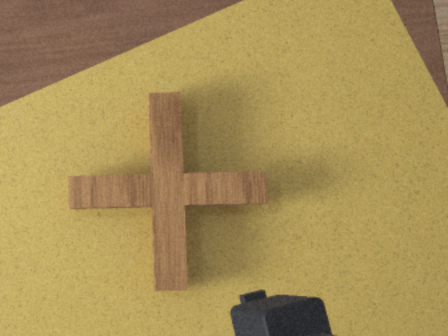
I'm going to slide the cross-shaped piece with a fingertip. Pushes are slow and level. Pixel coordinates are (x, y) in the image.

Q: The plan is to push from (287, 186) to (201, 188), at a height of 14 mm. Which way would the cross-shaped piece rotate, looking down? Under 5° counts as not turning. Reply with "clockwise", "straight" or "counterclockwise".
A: straight
